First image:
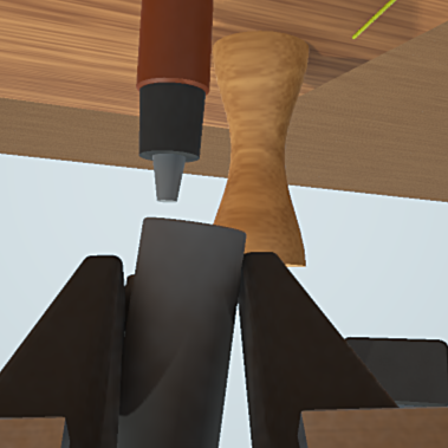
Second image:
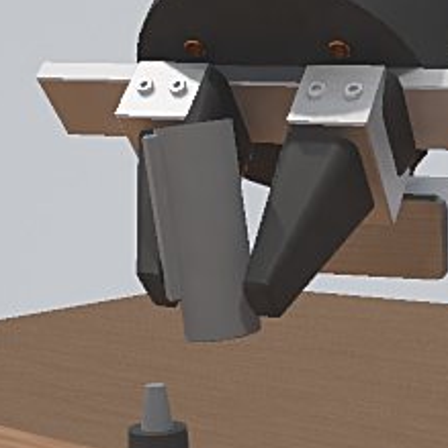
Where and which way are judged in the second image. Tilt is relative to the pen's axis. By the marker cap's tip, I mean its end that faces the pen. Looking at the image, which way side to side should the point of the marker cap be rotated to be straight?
Left

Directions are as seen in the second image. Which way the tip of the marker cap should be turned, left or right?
It should be turned to the left.

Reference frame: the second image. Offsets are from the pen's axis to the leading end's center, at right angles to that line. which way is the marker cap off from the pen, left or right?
right

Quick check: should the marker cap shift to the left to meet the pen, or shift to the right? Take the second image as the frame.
It should shift to the left.

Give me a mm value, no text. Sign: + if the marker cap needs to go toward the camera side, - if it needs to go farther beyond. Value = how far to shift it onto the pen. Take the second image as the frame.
17

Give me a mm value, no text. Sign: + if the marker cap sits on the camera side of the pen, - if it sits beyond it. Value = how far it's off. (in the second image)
-17

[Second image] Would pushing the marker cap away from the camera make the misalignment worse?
Yes
